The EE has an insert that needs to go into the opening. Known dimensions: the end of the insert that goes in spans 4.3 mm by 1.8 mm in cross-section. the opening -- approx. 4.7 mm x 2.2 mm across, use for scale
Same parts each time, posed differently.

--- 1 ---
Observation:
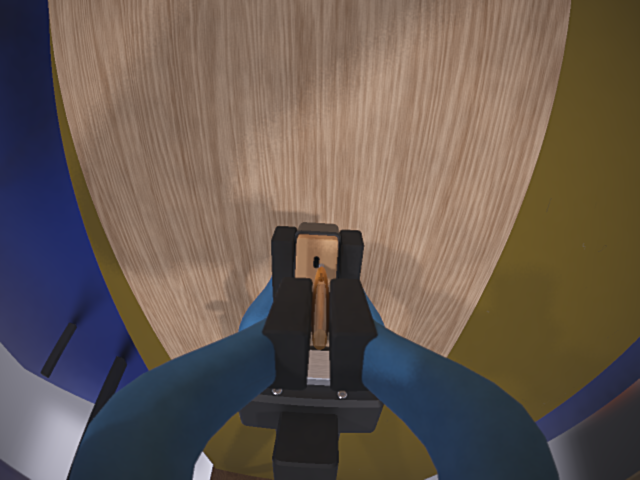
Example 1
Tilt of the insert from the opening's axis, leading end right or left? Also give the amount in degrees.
0 deg

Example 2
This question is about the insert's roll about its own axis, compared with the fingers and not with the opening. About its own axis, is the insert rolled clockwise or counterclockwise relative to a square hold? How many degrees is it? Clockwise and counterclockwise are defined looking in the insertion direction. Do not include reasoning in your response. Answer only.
0 deg

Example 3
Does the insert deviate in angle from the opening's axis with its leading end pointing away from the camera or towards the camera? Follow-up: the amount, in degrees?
0 deg

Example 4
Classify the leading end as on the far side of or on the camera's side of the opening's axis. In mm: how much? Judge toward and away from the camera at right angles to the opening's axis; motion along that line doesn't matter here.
Far side, 2.3 mm

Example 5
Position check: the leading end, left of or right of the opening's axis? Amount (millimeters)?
Right, 2.1 mm

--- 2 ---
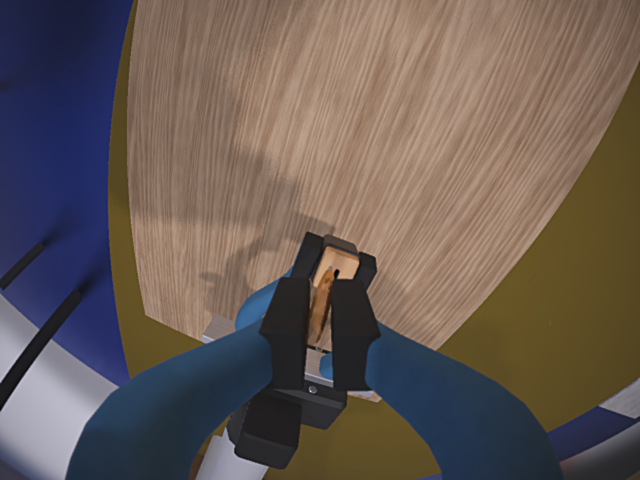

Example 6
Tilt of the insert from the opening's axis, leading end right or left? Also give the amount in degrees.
Right, 4 deg

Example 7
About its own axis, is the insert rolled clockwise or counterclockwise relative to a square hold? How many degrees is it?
Clockwise, 23 deg

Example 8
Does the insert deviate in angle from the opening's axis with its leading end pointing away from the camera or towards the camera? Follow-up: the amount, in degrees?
Away, 2 deg

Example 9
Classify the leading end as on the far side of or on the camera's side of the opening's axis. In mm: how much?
Camera's side, 7.4 mm

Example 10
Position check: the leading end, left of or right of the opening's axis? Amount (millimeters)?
Left, 2.7 mm

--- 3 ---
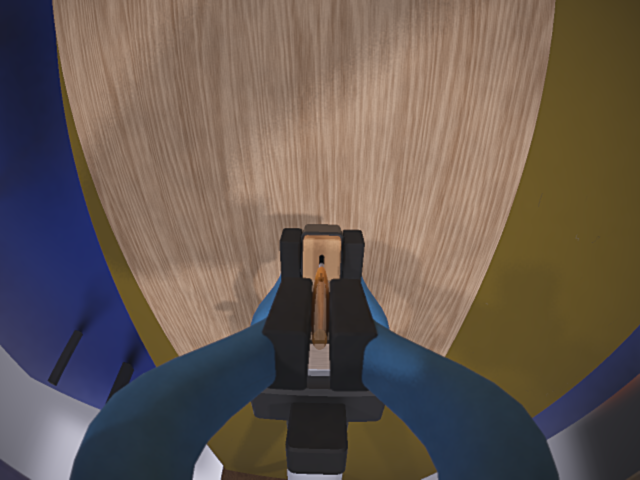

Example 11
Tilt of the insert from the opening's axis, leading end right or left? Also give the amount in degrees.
0 deg

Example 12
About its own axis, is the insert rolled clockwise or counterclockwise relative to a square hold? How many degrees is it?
0 deg

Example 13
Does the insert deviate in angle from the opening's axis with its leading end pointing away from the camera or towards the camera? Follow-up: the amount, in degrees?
0 deg

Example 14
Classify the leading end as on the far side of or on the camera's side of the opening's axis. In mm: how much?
0.0 mm

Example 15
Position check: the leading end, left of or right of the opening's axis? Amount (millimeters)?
0.0 mm

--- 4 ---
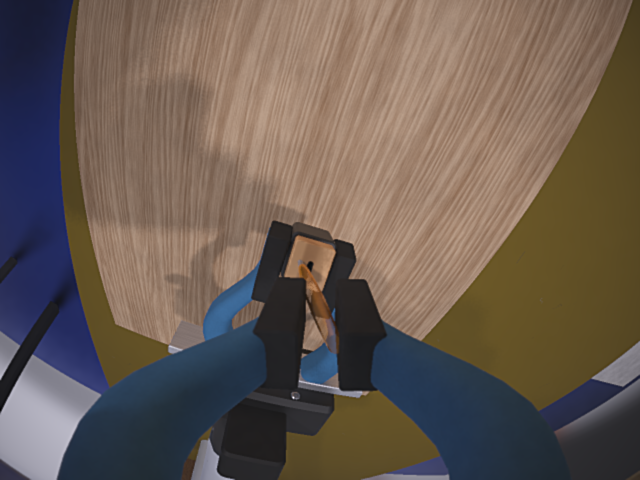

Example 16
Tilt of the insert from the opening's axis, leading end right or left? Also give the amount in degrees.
Left, 6 deg

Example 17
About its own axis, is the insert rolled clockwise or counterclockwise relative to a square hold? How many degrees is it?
Counterclockwise, 14 deg

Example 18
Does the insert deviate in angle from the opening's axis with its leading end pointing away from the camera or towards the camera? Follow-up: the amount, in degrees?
Towards, 3 deg

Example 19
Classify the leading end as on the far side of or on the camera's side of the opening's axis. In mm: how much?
Camera's side, 1.5 mm

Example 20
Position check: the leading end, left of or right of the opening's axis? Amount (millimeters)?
Left, 3.2 mm

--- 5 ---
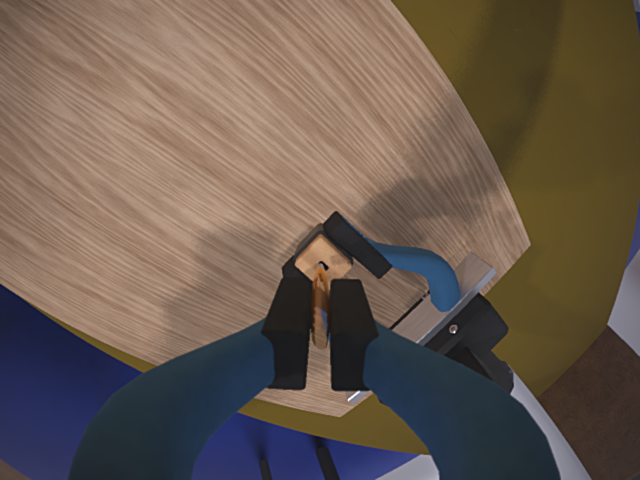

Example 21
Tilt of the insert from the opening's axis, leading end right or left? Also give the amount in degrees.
0 deg

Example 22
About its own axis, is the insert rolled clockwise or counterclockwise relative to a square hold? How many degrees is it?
Counterclockwise, 19 deg

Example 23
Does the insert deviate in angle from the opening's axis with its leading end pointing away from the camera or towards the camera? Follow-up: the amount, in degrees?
0 deg

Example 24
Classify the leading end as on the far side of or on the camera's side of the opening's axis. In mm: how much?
Camera's side, 0.7 mm

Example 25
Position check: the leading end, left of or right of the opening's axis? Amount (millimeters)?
Left, 0.8 mm

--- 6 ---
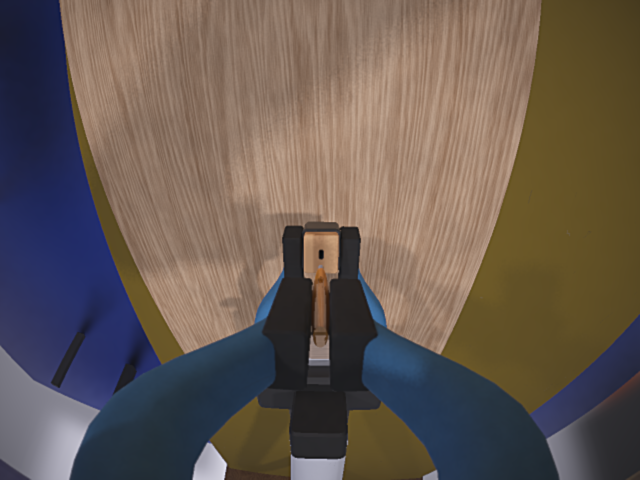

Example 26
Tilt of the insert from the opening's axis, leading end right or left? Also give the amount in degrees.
0 deg

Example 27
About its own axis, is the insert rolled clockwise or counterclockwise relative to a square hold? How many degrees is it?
0 deg

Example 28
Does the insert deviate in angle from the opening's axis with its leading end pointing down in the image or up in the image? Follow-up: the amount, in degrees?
Down, 1 deg

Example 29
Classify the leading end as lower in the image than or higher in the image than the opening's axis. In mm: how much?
0.0 mm

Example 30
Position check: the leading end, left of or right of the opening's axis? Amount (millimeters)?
Right, 0.1 mm

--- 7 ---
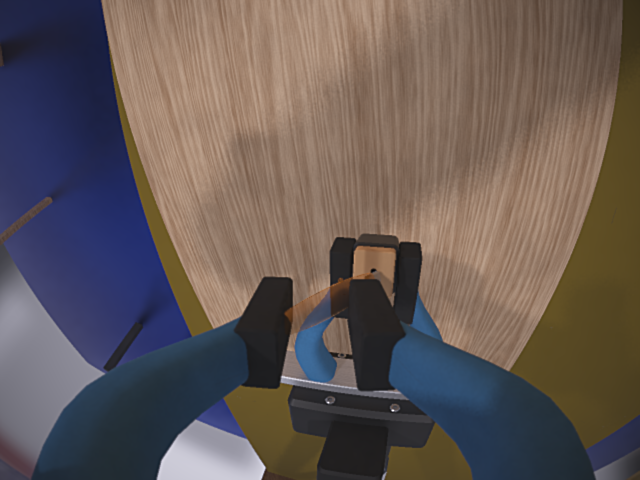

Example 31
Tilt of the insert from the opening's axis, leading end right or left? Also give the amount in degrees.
Right, 20 deg

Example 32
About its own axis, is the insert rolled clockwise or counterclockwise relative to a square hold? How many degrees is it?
Counterclockwise, 17 deg

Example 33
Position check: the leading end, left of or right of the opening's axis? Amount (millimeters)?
Right, 1.9 mm

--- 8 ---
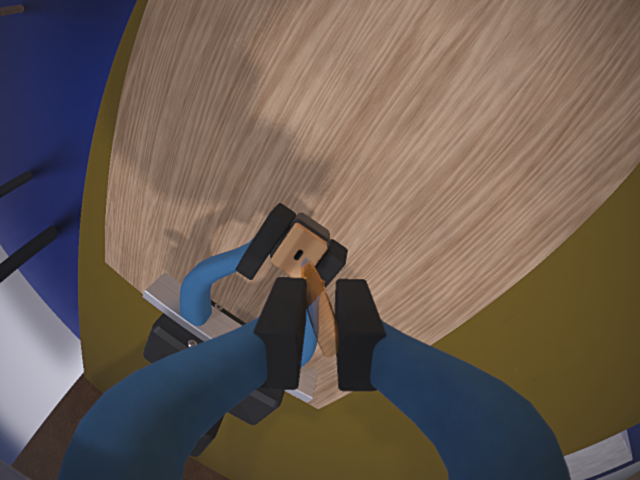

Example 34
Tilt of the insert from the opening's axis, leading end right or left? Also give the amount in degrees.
Left, 11 deg

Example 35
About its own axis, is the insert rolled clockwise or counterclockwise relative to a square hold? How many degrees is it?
Clockwise, 32 deg

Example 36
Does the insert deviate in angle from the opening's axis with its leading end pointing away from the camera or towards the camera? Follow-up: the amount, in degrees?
Towards, 3 deg

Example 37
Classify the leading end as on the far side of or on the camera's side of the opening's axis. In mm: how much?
Far side, 1.3 mm

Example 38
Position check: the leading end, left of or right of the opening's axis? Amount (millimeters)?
Right, 2.9 mm
